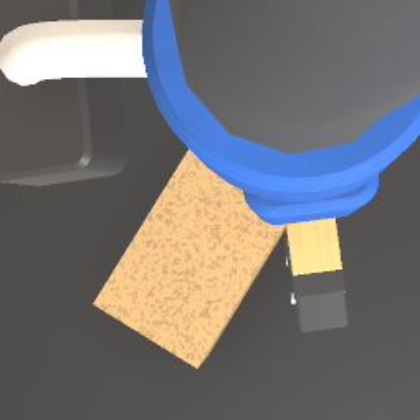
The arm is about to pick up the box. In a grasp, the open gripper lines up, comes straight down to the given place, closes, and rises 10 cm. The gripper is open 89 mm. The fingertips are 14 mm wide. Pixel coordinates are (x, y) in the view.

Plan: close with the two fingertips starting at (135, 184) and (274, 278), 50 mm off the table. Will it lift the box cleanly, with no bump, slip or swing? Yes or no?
Yes
